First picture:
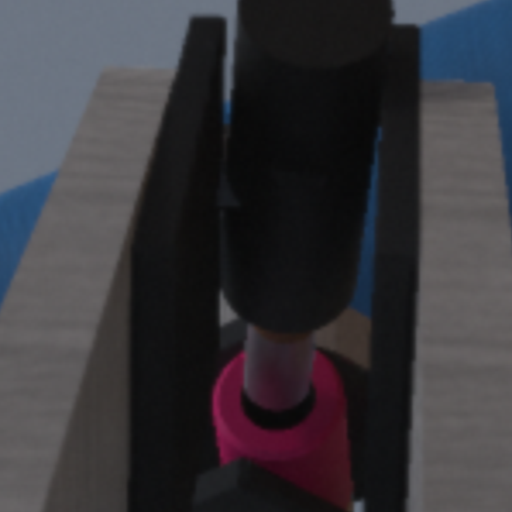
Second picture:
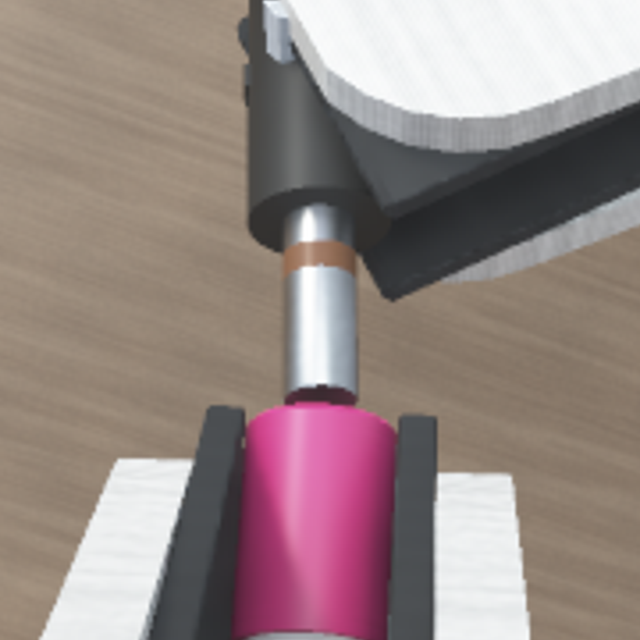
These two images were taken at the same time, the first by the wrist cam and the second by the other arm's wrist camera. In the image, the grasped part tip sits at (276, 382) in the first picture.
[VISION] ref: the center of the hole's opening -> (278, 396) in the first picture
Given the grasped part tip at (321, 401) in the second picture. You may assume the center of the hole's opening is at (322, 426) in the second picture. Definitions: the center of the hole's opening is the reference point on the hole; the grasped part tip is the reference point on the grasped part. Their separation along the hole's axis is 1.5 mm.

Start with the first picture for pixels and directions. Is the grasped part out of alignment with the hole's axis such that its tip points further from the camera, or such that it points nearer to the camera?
Nearer
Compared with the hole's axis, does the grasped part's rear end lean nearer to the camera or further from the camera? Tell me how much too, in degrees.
Further, 2.8°
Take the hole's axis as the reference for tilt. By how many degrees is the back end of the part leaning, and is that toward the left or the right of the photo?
7.3°, toward the right.
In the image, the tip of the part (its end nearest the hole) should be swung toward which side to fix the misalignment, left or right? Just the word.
right
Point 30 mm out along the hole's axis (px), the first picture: (243, 118)
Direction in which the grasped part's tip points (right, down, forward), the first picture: [-0.09, 0.73, 0.67]
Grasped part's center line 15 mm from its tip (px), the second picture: (318, 170)
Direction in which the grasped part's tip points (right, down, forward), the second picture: [0.03, 0.85, -0.52]
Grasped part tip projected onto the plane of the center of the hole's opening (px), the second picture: (319, 426)
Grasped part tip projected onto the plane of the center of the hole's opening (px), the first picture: (278, 394)
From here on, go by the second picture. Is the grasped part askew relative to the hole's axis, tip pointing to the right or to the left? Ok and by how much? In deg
Right, 3.7°
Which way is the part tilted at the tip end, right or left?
Right
